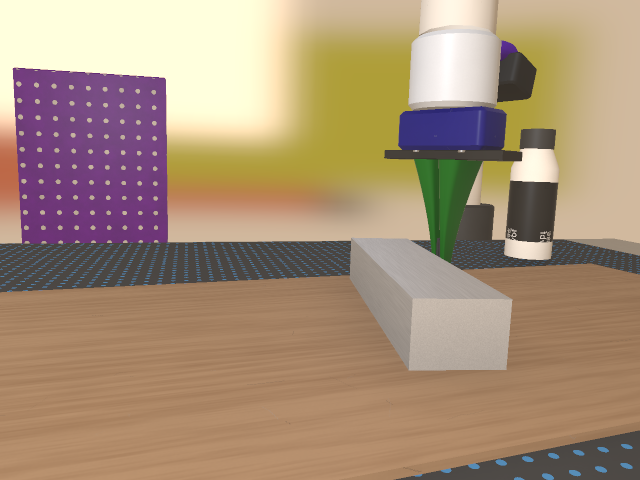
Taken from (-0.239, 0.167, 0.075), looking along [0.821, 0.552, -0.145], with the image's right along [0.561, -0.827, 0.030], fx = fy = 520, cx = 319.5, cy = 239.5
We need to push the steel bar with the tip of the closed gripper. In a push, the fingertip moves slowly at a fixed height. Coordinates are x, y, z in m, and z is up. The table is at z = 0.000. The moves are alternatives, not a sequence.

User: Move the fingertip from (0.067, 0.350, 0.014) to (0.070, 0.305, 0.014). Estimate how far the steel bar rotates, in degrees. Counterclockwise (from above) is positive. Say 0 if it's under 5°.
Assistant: -14

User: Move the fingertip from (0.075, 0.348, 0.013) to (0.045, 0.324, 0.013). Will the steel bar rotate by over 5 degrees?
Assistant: No.

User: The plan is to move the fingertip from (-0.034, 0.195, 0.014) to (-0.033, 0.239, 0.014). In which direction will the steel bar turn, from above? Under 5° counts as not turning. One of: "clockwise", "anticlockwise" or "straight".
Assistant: clockwise
